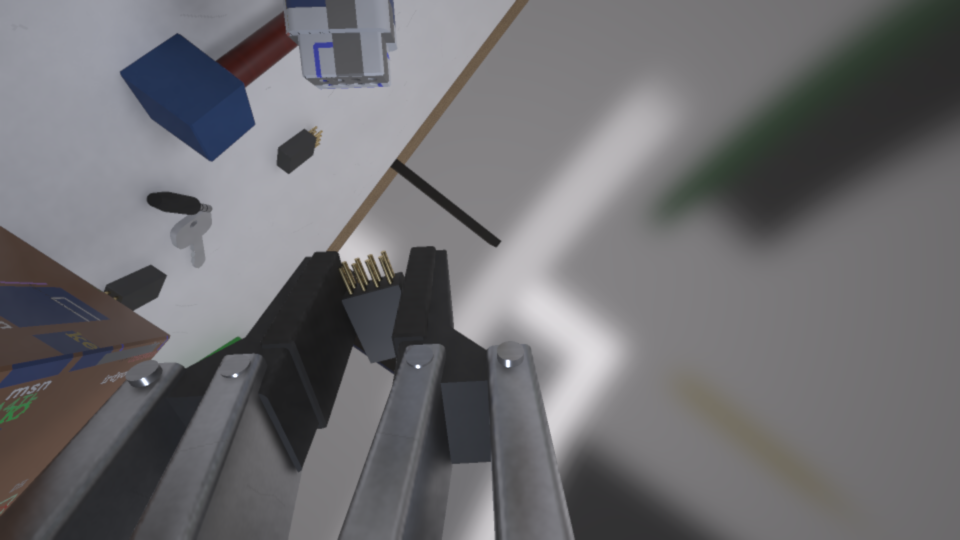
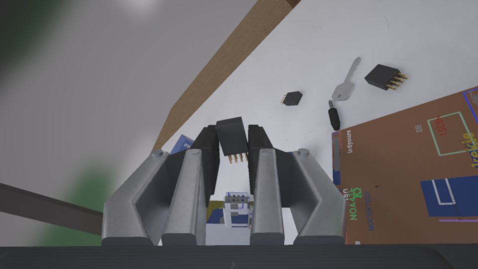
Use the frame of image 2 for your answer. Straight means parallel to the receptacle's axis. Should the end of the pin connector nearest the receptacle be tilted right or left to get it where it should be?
left
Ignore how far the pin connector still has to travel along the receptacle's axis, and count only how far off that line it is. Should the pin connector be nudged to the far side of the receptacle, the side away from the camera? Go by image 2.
No
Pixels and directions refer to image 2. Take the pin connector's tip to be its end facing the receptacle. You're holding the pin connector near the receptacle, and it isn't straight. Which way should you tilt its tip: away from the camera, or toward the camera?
away
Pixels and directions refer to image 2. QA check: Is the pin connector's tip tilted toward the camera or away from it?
The tip is tilted 14° toward the camera.
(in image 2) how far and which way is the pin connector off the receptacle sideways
2.6 mm right
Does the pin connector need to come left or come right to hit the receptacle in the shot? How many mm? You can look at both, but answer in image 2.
Left, 2.6 mm
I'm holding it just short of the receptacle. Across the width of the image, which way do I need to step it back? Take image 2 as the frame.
To the left.
